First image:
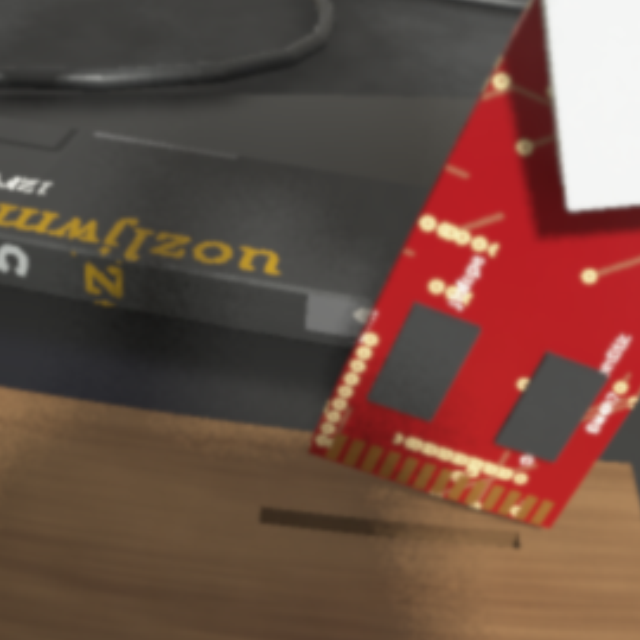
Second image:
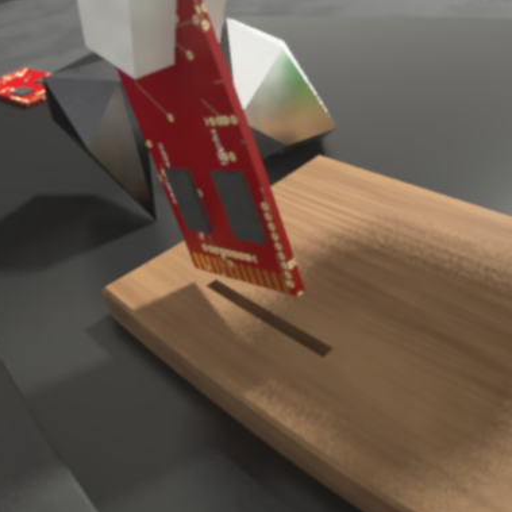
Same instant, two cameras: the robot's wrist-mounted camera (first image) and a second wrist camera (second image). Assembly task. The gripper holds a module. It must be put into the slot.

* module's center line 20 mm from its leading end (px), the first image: [511, 351]
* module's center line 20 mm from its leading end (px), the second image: [206, 177]
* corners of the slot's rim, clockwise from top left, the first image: [261, 506], [518, 532], [520, 548], [258, 522]
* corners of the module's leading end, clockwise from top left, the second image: [195, 268], [201, 264], [305, 292], [298, 297]
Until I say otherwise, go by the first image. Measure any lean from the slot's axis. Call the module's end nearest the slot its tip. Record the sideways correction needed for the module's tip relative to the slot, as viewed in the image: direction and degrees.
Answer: Right, 16°
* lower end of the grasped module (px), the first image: [431, 490]
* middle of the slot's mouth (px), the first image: [390, 529]
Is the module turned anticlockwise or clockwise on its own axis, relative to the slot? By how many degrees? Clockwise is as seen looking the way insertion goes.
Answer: 0°
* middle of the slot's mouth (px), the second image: [264, 315]
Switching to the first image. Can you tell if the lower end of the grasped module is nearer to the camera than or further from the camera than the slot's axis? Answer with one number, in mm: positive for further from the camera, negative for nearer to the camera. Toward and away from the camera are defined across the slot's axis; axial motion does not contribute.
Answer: +0.6
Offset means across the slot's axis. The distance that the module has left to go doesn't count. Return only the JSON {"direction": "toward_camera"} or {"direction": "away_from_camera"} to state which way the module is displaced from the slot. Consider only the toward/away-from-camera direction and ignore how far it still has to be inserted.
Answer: {"direction": "away_from_camera"}
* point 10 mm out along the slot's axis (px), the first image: [399, 464]
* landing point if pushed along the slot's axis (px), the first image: [425, 531]
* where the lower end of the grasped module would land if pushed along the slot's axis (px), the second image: [248, 306]
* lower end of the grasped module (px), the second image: [245, 279]
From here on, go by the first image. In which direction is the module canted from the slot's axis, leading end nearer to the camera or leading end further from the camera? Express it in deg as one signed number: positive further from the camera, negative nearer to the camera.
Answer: -3
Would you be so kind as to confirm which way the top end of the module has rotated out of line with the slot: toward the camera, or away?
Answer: Away
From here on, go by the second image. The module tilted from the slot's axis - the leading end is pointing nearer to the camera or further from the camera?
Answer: nearer
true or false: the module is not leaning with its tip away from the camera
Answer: true
